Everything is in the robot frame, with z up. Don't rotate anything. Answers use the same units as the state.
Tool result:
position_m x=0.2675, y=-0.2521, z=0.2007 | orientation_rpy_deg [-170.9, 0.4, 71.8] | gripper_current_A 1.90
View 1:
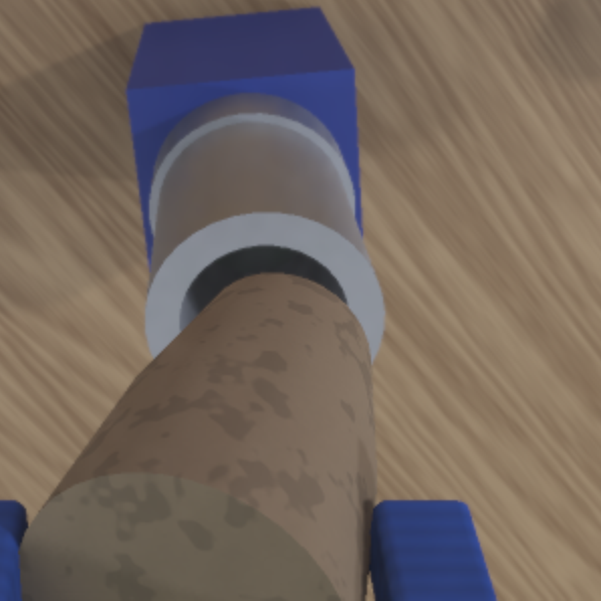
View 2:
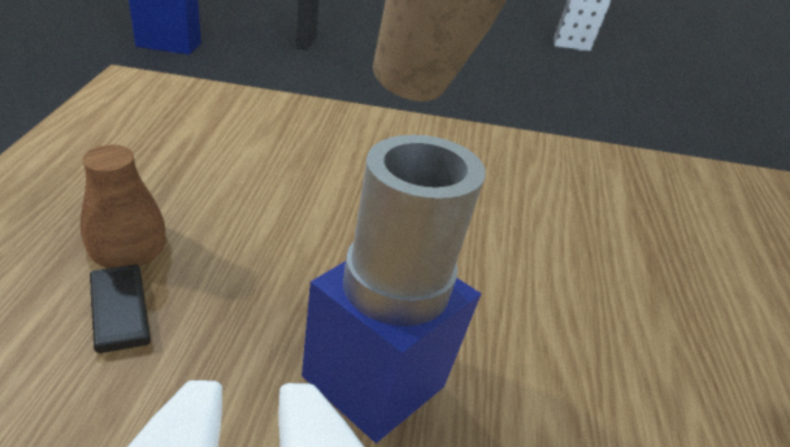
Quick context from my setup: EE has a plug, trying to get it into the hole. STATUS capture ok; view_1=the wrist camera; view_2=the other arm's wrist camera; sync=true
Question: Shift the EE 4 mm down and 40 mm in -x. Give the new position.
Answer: x=0.2275, y=-0.2521, z=0.1967
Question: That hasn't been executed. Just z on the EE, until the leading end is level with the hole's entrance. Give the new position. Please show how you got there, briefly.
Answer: Now at x=0.2675, y=-0.2521, z=0.2007
Move by x=0.0000, y=0.0000, z=-0.0366
x: 0.2675 + 0.0000 = 0.2675
y: -0.2521 + 0.0000 = -0.2521
z: 0.2007 - 0.0366 = 0.1641
Answer: x=0.2675, y=-0.2521, z=0.1641
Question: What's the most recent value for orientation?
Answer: [-170.9, 0.4, 71.8]
